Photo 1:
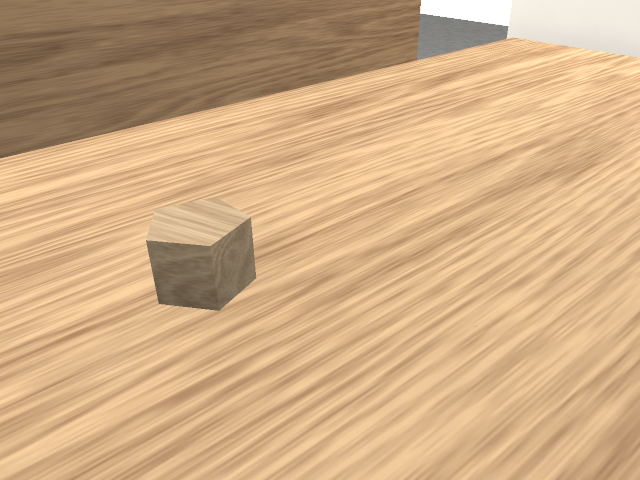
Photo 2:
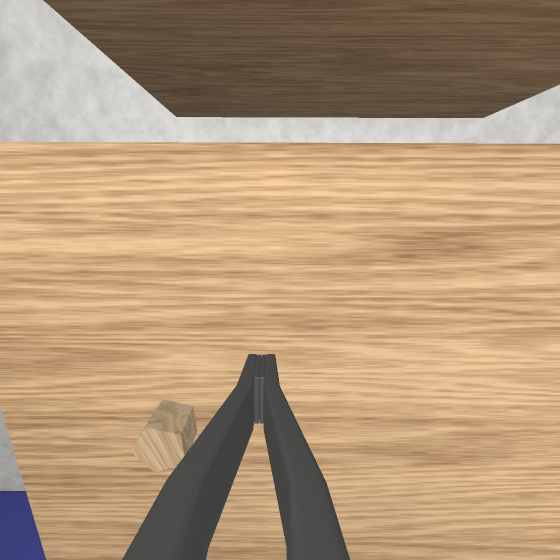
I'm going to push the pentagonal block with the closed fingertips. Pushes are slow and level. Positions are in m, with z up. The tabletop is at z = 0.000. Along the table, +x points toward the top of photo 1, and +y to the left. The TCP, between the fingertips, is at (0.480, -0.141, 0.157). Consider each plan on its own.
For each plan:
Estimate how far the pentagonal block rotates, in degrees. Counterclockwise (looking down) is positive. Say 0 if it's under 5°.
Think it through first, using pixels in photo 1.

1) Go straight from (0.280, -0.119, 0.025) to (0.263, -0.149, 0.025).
Center of mass: (200, 252)
Path: (126, 248) to (173, 264)
Looking along the push, its line passes 0.022 m right of the center of mass.
Pushing on the right turns it counterclockwise.
Answer: 34

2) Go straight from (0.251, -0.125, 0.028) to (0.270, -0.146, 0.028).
Center of mass: (200, 252)
Path: (119, 273) to (169, 252)
The line of the push goes through the center of mass.
That leaves almost no lever to turn it.
Answer: 0

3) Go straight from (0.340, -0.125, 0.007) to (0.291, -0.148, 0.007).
Center of mass: (200, 252)
Path: (167, 225) to (186, 265)
Looking along the push, its line passes 0.007 m right of the center of mass.
Pushing on the right turns it counterclockwise.
Answer: 14

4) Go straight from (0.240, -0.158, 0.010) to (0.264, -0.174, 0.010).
Center of mass: (200, 252)
Path: (184, 315) to (224, 287)
Looking along the push, its line passes 0.023 m right of the center of mass.
Pushing on the right turns it counterclockwise.
Answer: 35

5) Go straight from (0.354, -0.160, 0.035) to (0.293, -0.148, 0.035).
Center of mass: (200, 252)
Path: (219, 176) to (181, 220)
Looking along the push, its line passes 0.013 m right of the center of mass.
Pushing on the right turns it counterclockwise.
Answer: 14

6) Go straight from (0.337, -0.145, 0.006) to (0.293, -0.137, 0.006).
Center of mass: (200, 252)
Path: (196, 227) to (168, 264)
Looking along the push, its line passes 0.024 m right of the center of mass.
Pushing on the right turns it counterclockwise.
Answer: 25
